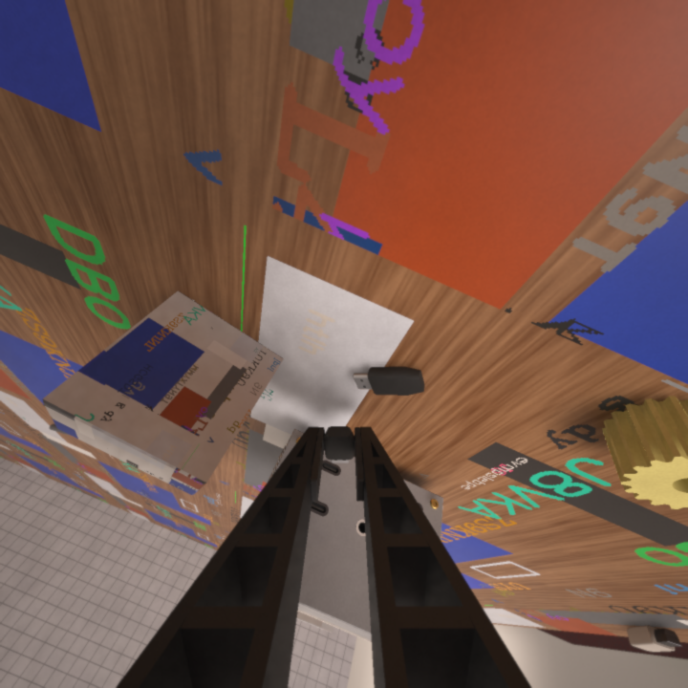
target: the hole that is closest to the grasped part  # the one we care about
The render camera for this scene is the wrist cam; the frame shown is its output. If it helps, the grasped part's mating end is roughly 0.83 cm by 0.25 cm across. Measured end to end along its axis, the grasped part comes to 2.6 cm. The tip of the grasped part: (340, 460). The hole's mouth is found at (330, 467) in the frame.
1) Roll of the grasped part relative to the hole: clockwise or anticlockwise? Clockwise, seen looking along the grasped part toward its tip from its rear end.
Anticlockwise
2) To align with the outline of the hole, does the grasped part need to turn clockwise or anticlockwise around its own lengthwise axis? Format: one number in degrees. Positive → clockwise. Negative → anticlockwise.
17
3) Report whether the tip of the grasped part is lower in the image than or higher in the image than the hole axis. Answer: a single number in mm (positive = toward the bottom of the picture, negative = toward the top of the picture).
2
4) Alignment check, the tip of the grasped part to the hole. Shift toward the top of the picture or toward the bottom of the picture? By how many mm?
Up, 2 mm
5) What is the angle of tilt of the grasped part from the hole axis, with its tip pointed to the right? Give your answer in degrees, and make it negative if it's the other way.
19
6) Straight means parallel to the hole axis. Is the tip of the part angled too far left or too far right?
Too far right
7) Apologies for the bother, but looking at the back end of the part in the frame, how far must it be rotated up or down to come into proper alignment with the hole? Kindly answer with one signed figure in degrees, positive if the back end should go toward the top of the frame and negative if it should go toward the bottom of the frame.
-5°
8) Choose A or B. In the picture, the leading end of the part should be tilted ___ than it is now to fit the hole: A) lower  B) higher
B
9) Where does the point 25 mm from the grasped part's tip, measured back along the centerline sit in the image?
(339, 432)
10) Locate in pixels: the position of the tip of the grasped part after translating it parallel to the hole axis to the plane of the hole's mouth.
(329, 471)
